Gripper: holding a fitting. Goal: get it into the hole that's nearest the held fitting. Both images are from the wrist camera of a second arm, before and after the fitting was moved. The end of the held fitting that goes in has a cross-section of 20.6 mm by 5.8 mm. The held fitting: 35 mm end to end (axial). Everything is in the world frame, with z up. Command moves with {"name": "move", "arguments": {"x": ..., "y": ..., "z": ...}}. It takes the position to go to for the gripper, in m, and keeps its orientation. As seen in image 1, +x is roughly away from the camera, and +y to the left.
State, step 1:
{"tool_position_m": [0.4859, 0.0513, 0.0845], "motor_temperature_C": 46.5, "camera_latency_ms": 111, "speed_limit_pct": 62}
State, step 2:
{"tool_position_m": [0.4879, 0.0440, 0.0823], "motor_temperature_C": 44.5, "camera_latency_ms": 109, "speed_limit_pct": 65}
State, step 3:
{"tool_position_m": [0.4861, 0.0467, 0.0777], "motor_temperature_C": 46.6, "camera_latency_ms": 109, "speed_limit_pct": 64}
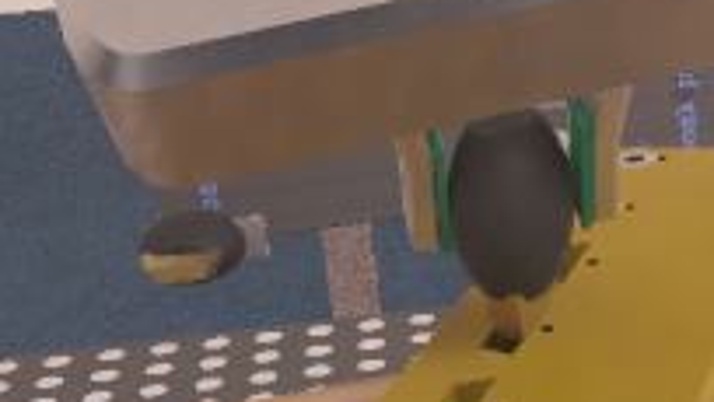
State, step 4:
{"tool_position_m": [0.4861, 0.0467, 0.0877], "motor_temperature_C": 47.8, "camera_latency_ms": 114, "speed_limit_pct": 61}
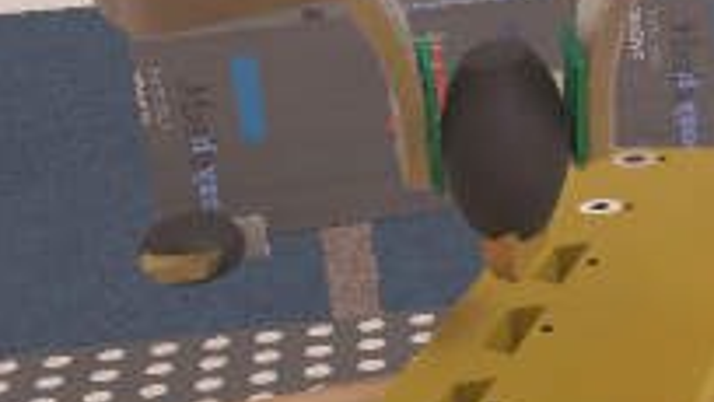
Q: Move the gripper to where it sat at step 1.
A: {"name": "move", "arguments": {"x": 0.4859, "y": 0.0513, "z": 0.0845}}
